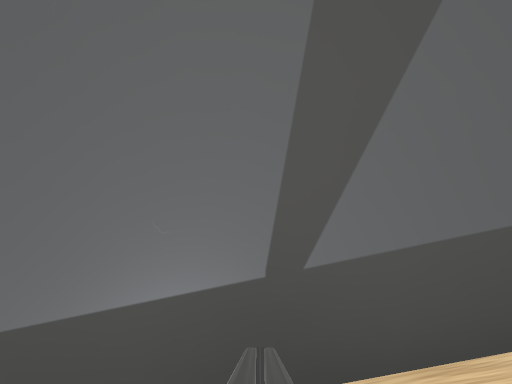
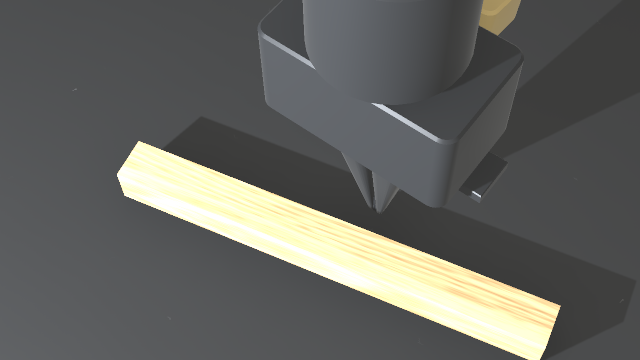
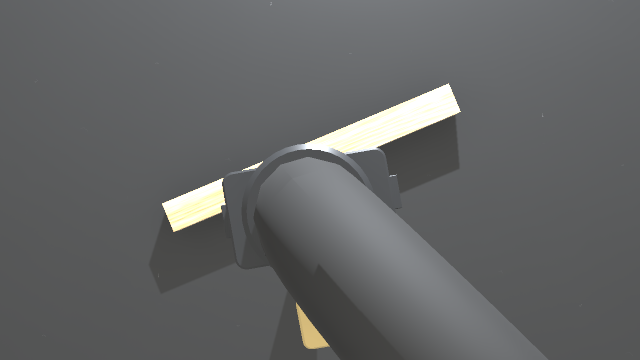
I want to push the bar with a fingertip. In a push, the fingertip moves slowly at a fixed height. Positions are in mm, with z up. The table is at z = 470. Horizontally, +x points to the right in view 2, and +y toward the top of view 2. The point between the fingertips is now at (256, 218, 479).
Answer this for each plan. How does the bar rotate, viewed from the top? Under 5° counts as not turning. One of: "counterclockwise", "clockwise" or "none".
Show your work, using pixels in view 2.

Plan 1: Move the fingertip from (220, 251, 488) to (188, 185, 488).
Center of mass: (329, 247)
Path: (311, 148) to (247, 254)
Looking along the push, its line passes 35 mm right of the center of mass.
Pushing on the right turns it counterclockwise.
Answer: counterclockwise
